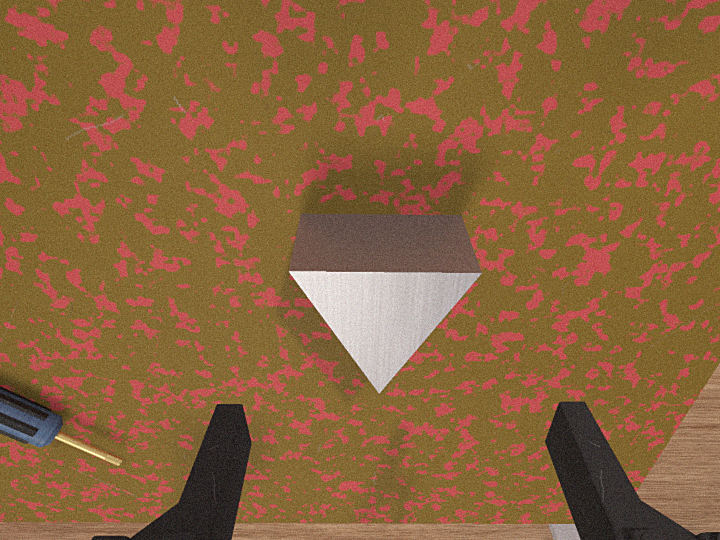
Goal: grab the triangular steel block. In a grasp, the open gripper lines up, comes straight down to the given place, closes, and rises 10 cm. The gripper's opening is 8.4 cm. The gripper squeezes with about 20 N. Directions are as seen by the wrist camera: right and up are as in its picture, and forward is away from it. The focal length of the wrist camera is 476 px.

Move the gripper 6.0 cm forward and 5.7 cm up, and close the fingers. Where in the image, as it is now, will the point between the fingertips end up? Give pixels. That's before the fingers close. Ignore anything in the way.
(386, 233)

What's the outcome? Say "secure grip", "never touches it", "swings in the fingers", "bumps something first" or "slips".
secure grip
